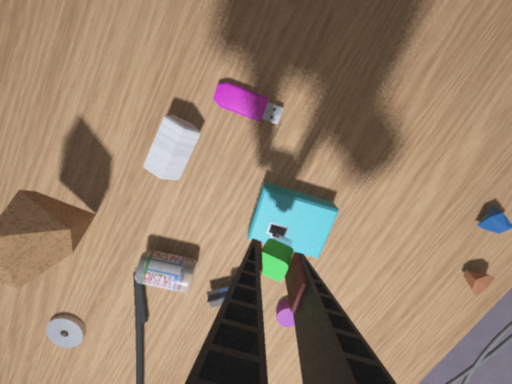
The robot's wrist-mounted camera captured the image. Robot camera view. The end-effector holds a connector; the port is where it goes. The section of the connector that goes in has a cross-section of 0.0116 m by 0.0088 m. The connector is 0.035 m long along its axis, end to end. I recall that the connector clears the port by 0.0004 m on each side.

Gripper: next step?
Tilt the connector's back end 15.2° right and 6.2° to the far side, pivoting on its tip. Shift the connector 2.6 mm left and 4.8 mm to the far side. Then slide it straight in.

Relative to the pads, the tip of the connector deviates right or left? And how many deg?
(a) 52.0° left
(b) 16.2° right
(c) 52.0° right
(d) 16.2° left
b

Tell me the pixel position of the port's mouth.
[277, 230]

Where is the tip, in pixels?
[283, 241]

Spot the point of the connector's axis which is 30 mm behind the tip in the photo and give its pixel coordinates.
[272, 262]

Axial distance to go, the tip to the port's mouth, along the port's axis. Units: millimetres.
26.9 mm

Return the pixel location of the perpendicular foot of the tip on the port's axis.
[280, 248]

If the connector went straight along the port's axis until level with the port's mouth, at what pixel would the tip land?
[280, 223]
